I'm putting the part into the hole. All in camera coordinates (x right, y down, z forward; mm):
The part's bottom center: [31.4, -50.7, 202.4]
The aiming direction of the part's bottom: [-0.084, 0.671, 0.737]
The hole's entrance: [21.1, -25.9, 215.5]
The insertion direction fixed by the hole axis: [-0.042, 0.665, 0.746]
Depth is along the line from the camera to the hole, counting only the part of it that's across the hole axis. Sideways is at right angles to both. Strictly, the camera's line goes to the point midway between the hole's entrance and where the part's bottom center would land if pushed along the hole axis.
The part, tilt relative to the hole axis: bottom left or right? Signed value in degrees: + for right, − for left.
-2
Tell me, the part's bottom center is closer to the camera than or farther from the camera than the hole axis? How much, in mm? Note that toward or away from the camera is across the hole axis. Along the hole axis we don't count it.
Farther, 11 mm
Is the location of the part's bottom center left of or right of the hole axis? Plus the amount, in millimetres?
Right, 7 mm
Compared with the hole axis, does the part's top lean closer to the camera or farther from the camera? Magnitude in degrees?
Farther, 1°
